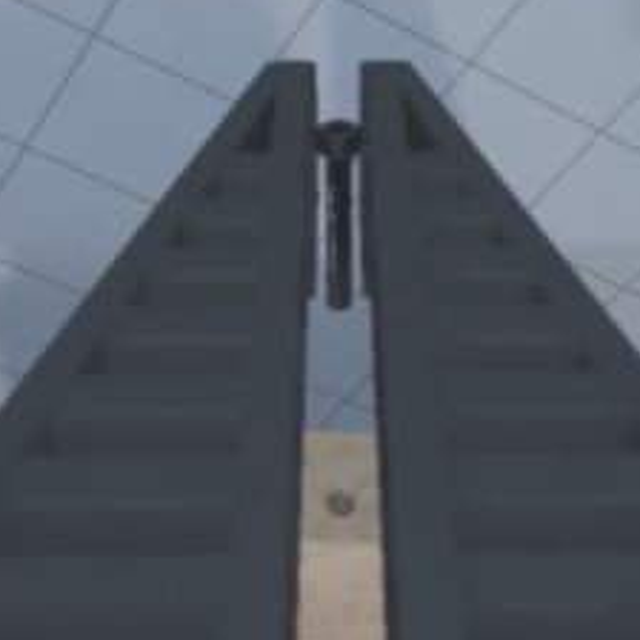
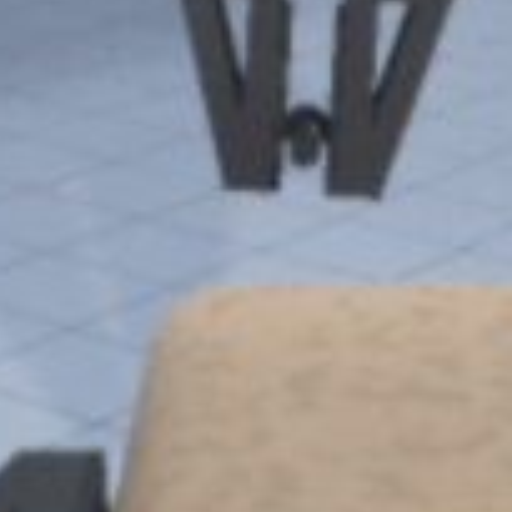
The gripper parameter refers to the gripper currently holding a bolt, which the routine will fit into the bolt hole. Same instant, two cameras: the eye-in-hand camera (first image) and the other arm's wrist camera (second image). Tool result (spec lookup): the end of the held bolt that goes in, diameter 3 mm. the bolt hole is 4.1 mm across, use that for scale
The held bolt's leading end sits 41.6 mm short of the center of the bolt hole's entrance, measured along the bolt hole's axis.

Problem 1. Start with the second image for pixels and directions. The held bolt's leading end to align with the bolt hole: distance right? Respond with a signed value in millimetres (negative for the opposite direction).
0.1

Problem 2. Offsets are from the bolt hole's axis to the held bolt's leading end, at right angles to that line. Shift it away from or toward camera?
Away

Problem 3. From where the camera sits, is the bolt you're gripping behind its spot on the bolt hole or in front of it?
In front

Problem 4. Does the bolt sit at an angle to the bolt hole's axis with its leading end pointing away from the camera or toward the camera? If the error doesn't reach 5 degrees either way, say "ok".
toward

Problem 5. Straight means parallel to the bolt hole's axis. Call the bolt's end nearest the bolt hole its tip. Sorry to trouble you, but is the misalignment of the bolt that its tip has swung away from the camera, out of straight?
No
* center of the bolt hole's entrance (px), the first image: (341, 502)
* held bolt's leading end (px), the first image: (339, 304)
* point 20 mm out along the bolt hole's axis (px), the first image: (340, 412)
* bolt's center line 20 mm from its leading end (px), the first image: (338, 149)
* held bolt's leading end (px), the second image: (304, 153)
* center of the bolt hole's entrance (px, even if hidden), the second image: (290, 355)
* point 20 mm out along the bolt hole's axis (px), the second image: (298, 253)
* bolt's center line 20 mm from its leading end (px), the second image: (306, 128)
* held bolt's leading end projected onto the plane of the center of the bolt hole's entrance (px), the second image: (290, 340)
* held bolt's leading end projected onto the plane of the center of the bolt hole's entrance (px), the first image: (340, 511)

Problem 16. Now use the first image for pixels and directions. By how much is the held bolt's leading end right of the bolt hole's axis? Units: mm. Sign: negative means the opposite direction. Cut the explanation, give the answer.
-0.1
